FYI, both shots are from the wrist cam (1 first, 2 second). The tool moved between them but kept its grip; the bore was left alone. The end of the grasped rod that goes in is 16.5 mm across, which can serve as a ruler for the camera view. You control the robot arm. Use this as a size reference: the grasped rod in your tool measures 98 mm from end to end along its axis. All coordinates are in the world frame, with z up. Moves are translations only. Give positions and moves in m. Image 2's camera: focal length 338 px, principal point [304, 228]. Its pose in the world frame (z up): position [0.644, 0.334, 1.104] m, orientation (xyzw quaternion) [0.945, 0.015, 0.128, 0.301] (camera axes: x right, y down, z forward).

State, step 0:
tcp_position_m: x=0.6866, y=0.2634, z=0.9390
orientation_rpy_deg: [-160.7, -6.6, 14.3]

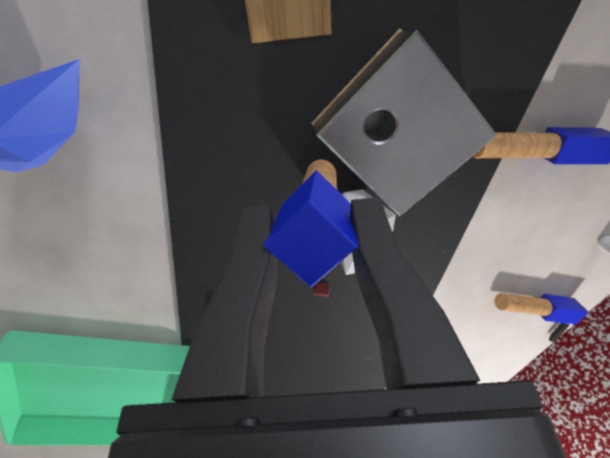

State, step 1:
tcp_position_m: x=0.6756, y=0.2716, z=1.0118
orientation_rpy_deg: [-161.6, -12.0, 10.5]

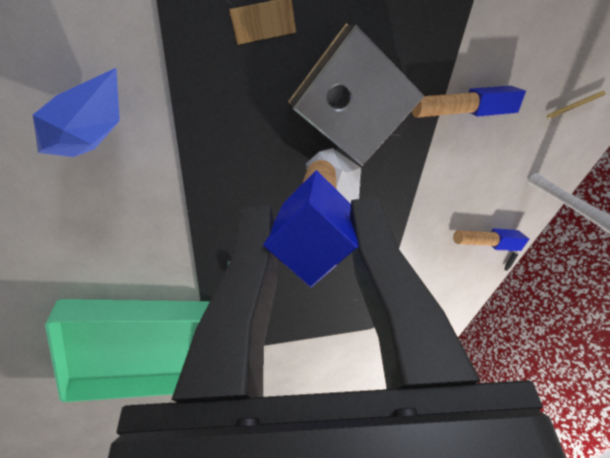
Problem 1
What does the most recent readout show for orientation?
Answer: [-161.6, -12.0, 10.5]
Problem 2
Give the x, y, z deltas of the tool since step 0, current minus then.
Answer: x=-0.0110, y=0.0082, z=0.0728
